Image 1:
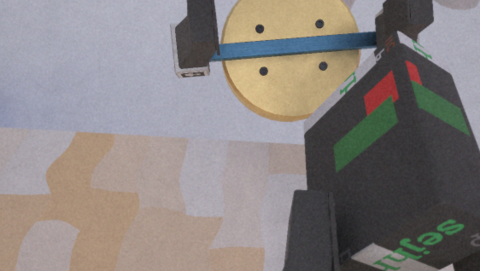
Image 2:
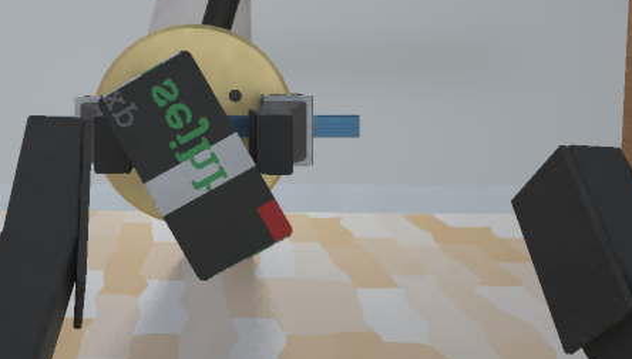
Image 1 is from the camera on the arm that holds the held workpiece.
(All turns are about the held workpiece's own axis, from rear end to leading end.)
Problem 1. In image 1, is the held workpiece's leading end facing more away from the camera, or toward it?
Away
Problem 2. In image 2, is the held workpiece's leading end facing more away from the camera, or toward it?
Toward
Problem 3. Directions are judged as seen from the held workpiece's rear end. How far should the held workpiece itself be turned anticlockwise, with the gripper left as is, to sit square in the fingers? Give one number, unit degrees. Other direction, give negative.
29.5
